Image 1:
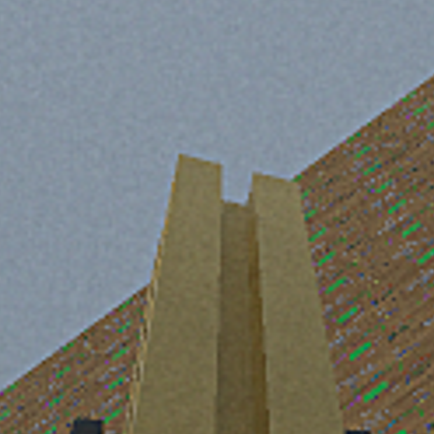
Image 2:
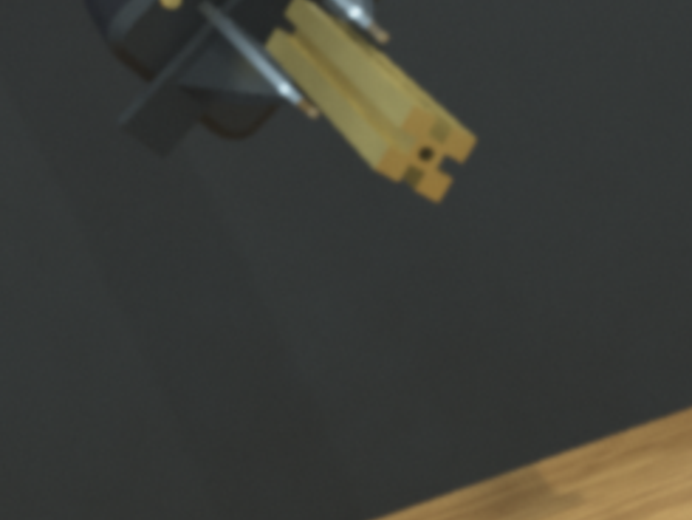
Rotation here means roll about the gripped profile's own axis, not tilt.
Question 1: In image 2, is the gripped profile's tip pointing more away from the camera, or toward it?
Toward

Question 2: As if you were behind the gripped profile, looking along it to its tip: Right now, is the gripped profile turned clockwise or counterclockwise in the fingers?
Clockwise
